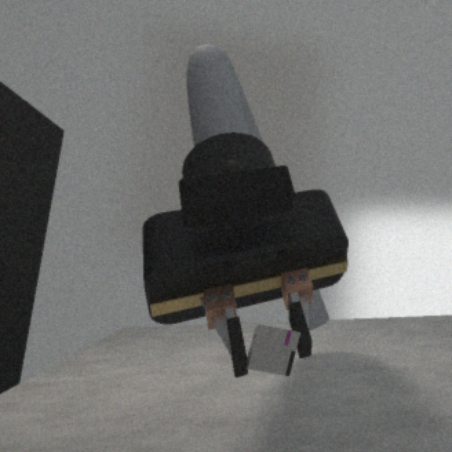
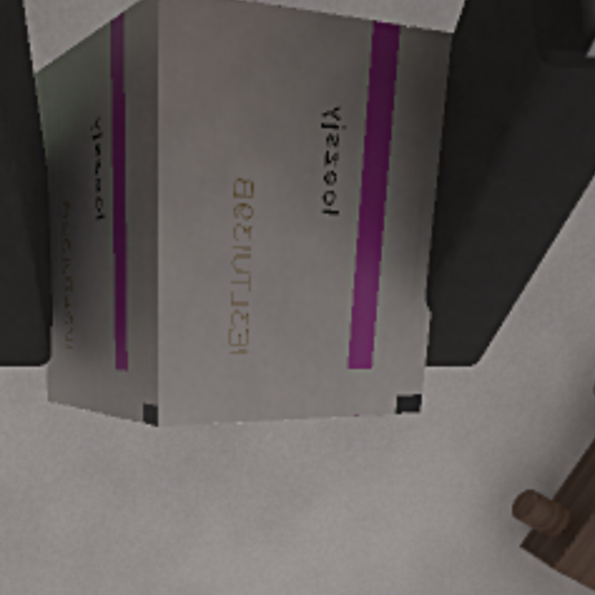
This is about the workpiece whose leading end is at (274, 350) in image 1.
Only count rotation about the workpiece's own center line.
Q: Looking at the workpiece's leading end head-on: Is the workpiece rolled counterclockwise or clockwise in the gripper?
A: clockwise
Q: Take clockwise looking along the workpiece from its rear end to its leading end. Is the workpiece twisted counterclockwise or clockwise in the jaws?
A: counterclockwise
